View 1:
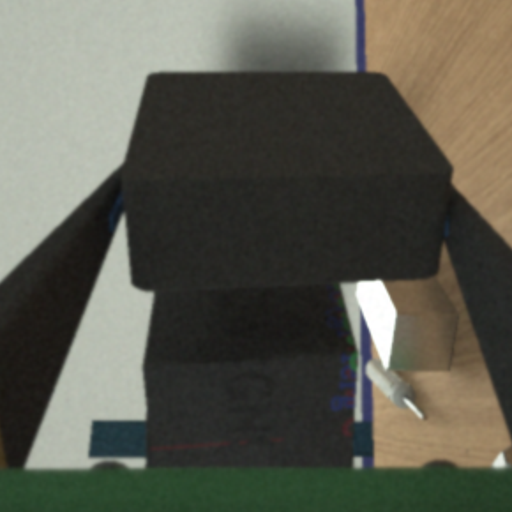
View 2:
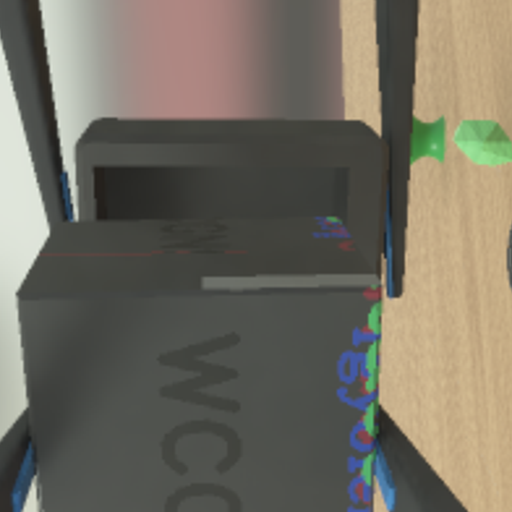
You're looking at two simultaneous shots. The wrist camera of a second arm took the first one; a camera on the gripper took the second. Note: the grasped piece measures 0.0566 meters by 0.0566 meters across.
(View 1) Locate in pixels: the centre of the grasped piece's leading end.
x=249, y=295

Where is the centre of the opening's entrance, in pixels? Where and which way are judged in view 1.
x=268, y=214

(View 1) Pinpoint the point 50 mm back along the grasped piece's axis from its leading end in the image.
x=251, y=421

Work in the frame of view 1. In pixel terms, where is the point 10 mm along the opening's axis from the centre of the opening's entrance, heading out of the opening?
x=267, y=245

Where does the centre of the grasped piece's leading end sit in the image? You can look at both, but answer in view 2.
x=201, y=350

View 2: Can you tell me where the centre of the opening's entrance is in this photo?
x=222, y=290

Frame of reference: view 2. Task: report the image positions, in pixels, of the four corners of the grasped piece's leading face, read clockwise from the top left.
x=61, y=224, x=332, y=219, x=326, y=462, x=81, y=470

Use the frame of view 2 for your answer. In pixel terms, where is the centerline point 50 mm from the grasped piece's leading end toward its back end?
x=206, y=446

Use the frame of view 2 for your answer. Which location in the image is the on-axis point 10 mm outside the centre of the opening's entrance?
x=223, y=302

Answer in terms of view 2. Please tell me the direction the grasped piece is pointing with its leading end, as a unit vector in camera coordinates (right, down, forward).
[-0.07, -0.39, 0.92]

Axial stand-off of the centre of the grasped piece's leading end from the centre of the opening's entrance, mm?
30.0 mm

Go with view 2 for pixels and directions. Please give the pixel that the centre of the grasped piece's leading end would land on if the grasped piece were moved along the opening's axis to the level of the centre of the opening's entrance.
x=201, y=308

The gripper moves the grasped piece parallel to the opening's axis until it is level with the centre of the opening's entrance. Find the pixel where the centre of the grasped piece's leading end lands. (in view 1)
x=249, y=206

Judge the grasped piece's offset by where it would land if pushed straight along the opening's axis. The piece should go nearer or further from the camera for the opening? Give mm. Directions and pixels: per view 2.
Nearer, 4.4 mm.

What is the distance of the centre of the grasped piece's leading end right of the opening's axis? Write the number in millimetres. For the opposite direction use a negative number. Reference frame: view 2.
-5.1

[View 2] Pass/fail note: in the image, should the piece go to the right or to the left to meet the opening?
To the right

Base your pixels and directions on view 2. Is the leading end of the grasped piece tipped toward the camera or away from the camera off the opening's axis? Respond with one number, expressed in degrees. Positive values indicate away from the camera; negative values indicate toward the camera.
0.8

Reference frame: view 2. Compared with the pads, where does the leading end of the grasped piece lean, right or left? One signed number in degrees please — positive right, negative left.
-0.8

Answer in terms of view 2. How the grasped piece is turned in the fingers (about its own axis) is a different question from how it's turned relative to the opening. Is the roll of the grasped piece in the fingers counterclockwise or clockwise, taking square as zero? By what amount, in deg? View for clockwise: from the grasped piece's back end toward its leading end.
counterclockwise, 1.0°
